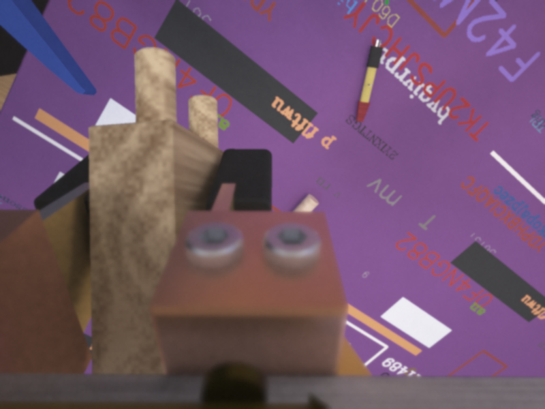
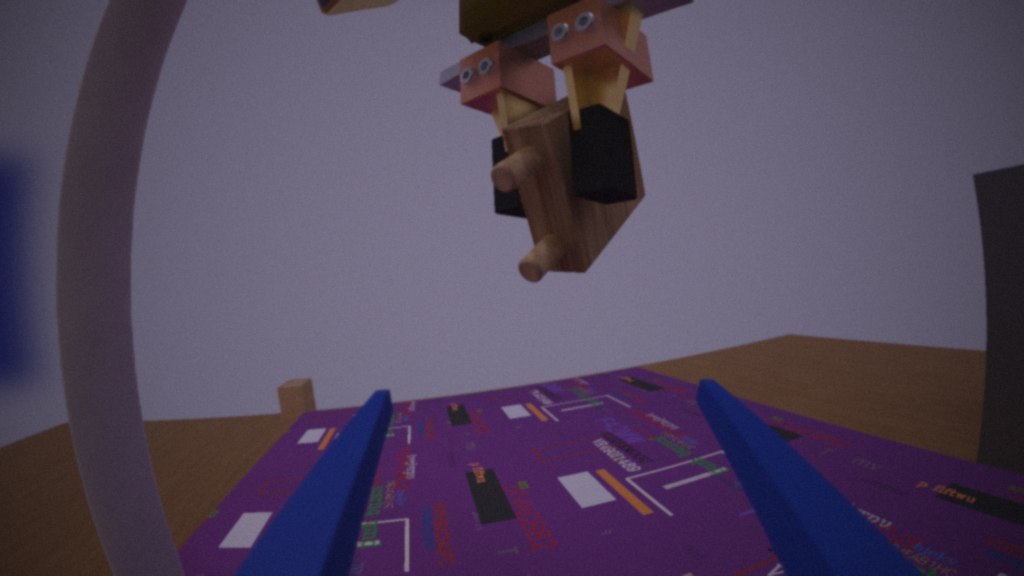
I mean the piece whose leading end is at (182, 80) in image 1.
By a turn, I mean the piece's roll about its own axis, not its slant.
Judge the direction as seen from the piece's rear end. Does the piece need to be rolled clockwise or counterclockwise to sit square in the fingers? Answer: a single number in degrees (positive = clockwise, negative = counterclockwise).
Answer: 9.2
